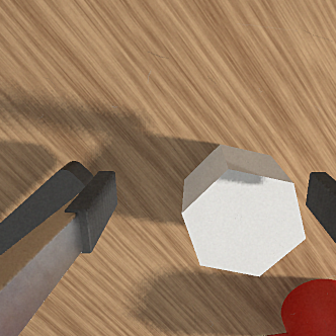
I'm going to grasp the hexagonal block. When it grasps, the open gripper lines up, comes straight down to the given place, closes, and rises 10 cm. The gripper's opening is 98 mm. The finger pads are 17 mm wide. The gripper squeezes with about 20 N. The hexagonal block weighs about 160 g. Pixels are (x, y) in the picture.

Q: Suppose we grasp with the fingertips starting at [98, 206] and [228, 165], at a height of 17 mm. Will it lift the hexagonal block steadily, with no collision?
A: No.
